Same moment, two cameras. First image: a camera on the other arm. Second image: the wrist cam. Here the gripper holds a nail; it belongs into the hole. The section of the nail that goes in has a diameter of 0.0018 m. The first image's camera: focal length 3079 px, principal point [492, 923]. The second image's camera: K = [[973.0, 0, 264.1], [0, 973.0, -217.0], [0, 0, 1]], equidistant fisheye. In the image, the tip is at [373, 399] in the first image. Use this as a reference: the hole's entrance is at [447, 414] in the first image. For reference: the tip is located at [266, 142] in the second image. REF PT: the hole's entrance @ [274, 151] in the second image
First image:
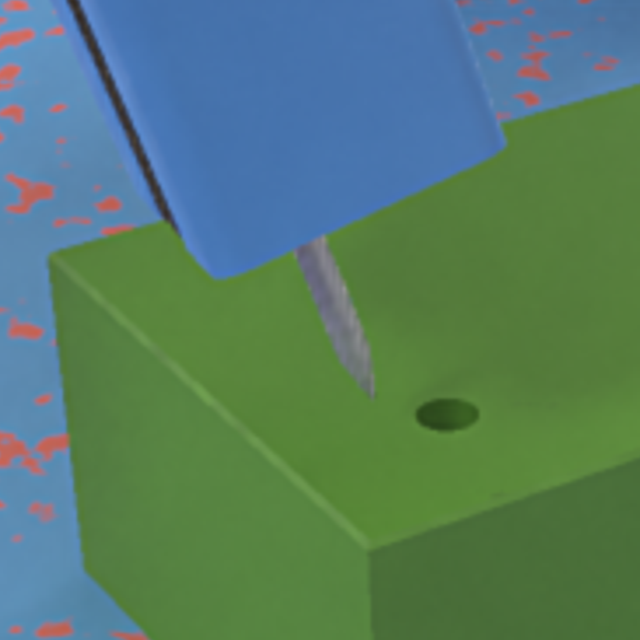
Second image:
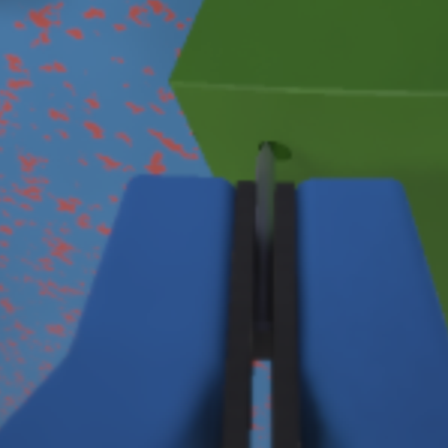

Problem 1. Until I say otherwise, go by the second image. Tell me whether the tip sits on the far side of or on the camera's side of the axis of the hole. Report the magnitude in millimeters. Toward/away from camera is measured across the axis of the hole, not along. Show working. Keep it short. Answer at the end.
The second image: tip at [266, 142], hole at [274, 151]
The first image: tip at [373, 399], hole at [447, 414]
Let g be the gap along the axis, d the offset away from the second image's camera, and s the offset to the right in the second image
s ≈ -1.1 mm
In the second image it looks -0.6 mm out along the axis: 0.84 g + 0.55 d = -0.6
In the first image it looks -4.0 mm across the axis (right is positive): 0.99 d - 0.11 s = -4.0
Solving: g = 2.0 mm, d = -4.2 mm
So: 4.2 mm to the camera's side
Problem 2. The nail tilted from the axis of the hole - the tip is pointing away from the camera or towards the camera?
Away
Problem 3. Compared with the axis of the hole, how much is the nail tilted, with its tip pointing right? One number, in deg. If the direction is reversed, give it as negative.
-11
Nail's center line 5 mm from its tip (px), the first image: [338, 316]
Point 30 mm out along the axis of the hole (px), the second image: [186, 412]
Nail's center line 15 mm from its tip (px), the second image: [264, 248]
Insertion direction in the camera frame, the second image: [0.26, -0.54, 0.80]
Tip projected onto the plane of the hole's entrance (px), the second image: [271, 126]
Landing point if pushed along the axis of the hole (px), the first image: [374, 431]
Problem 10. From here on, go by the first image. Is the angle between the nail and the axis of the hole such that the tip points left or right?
Right
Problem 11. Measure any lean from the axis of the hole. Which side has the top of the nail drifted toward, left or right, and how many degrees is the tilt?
Left, 19°
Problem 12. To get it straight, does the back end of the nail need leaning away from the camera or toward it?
Toward the camera
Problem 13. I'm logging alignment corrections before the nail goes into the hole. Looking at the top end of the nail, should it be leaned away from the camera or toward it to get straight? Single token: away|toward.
toward
